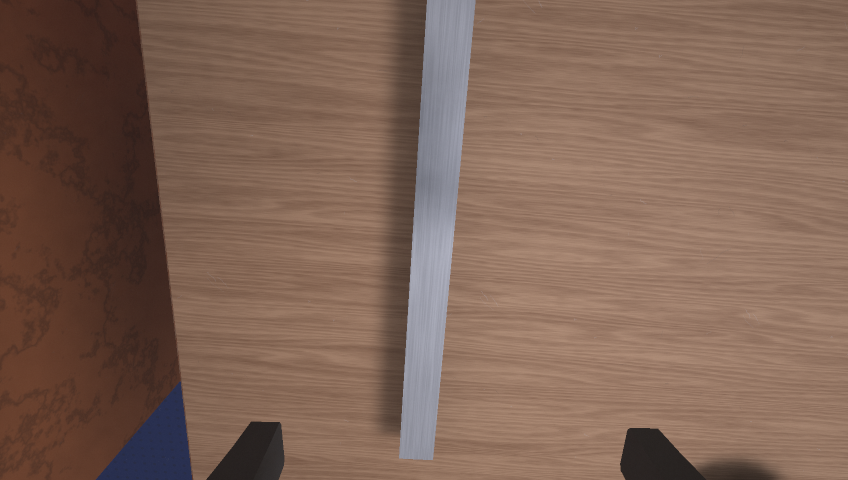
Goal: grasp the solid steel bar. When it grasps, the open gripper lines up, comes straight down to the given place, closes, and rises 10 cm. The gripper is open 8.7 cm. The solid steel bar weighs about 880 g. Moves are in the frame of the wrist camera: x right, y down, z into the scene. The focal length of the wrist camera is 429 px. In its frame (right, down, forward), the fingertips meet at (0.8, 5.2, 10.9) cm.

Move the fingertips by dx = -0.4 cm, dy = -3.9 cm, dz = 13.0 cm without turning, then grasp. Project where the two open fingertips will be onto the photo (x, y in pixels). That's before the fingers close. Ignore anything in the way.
(352, 261) and (508, 264)

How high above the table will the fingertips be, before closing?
1.1 cm

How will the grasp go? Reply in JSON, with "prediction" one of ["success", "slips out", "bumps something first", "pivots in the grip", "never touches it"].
{"prediction": "success"}
